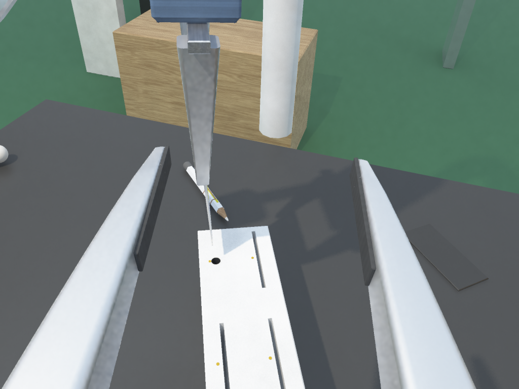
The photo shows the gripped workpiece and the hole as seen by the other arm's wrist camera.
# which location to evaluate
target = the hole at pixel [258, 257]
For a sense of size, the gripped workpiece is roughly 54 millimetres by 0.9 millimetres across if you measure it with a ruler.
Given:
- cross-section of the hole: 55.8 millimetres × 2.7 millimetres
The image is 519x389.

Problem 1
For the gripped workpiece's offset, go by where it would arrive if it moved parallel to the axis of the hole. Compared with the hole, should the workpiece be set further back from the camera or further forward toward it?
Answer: Further forward
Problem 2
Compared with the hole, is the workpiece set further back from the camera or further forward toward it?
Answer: Further back
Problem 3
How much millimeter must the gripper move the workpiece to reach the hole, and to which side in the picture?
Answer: 36 mm to the right
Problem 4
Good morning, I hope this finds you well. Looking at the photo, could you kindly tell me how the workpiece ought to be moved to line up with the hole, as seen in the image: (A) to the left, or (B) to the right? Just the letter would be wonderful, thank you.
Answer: B
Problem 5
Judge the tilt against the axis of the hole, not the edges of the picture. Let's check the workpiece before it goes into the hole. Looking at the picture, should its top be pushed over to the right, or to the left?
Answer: Right
